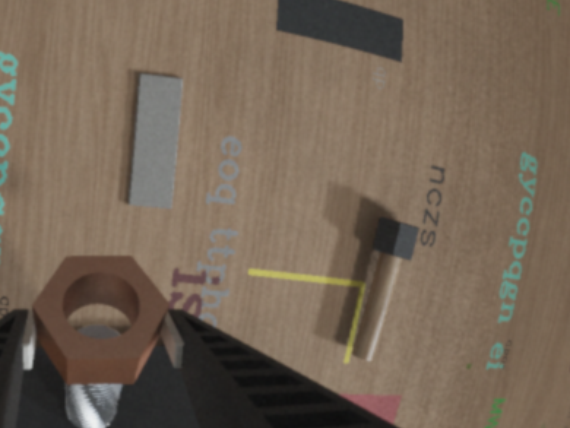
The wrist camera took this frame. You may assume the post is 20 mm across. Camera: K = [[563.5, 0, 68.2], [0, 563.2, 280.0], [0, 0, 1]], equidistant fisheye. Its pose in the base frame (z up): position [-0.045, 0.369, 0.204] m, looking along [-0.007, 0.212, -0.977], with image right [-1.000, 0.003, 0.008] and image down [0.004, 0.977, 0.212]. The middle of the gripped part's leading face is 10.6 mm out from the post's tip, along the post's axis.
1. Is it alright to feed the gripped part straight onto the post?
Yes. It's lined up and straight, so push it straight on.
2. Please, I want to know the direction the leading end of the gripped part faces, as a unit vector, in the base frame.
[0.00, 0.72, -0.70]
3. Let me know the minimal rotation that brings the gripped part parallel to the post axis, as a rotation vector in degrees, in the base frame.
[0, 0, 0]
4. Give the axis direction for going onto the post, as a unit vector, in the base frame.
[0.00, 0.72, -0.70]
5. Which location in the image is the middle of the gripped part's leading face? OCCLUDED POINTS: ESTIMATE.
(98, 334)
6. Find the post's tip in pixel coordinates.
(96, 350)
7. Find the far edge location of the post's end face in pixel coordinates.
(99, 325)
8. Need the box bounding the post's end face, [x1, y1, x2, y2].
[67, 325, 125, 377]
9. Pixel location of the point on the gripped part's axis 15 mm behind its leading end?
(100, 308)
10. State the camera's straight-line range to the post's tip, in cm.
17.4 cm
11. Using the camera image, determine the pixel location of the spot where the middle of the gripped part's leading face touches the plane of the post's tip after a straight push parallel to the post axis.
(96, 350)
